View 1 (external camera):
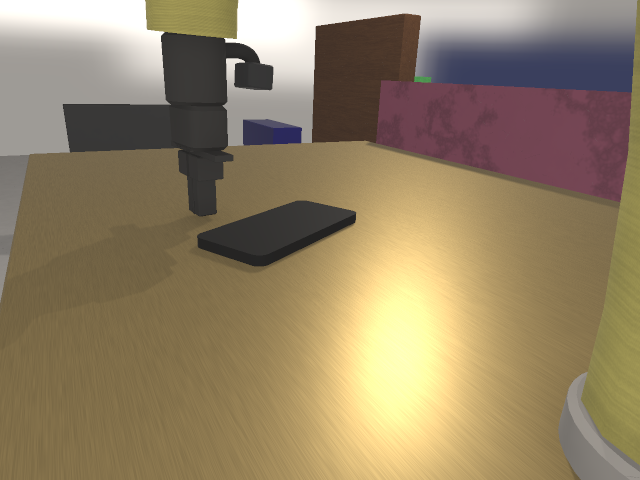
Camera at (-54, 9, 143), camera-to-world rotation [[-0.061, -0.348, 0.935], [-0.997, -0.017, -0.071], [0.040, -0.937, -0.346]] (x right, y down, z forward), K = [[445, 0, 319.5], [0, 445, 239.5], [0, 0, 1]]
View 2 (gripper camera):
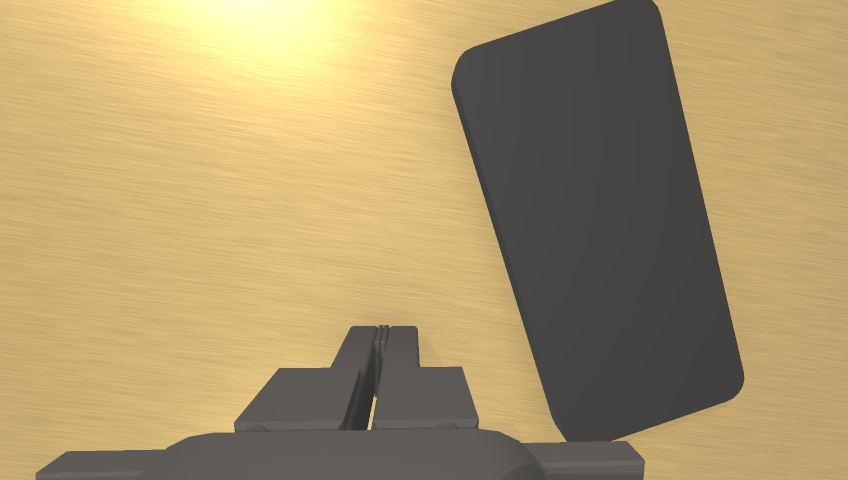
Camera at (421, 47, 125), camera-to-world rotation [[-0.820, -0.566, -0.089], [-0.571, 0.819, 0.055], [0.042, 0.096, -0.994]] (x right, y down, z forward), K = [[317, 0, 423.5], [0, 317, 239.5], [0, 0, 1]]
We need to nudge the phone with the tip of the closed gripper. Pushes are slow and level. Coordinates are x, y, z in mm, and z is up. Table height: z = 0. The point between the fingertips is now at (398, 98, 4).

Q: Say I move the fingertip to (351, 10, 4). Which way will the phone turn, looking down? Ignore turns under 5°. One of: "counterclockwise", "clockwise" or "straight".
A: straight

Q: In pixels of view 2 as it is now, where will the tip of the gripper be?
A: (609, 233)

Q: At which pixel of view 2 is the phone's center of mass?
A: (601, 236)

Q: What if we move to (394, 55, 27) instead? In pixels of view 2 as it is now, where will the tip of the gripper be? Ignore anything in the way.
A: (465, 277)

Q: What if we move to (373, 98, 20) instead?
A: (439, 406)

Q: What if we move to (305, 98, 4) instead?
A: (567, 467)
